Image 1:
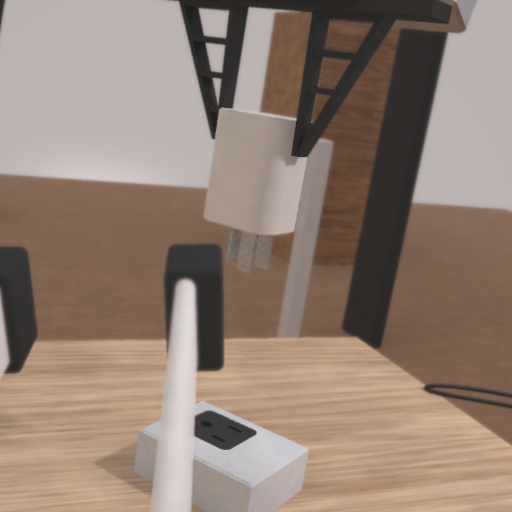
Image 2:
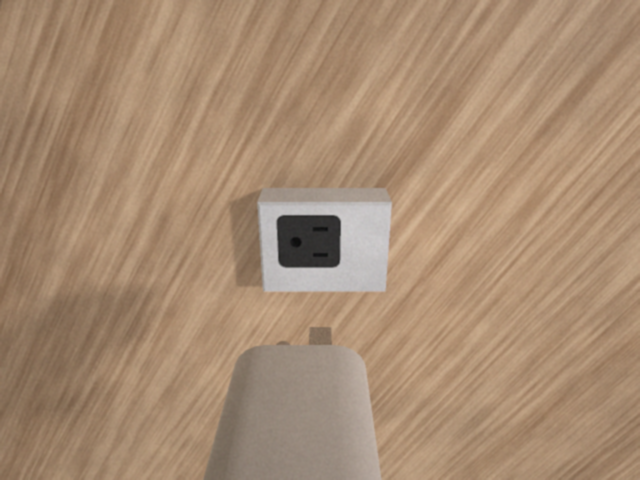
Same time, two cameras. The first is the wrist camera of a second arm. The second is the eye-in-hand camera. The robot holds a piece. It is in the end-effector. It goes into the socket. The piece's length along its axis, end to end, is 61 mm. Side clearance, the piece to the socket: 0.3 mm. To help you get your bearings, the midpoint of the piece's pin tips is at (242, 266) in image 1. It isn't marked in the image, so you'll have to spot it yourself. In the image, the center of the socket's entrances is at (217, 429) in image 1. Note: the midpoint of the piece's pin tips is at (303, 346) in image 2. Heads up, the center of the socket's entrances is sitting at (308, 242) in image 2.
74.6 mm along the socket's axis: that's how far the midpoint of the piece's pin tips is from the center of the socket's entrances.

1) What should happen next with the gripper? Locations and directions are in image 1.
It's lined up and straight, so slide it straight in.

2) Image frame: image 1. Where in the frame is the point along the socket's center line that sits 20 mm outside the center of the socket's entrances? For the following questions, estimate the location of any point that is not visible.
(223, 387)

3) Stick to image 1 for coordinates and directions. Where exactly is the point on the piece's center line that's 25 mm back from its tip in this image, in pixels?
(251, 206)

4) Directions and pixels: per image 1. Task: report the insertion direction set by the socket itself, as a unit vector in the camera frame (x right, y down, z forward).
[-0.13, 0.95, 0.29]

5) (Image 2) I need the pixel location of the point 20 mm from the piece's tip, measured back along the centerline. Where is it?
(300, 394)

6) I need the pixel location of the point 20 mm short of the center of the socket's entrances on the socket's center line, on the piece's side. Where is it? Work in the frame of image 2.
(307, 262)

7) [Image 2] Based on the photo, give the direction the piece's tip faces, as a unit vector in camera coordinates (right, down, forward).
[0.00, -0.40, 0.92]

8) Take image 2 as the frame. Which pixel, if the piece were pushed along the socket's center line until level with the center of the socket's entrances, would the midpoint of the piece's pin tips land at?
(309, 242)

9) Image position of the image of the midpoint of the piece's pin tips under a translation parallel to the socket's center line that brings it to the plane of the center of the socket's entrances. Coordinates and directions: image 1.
(217, 429)
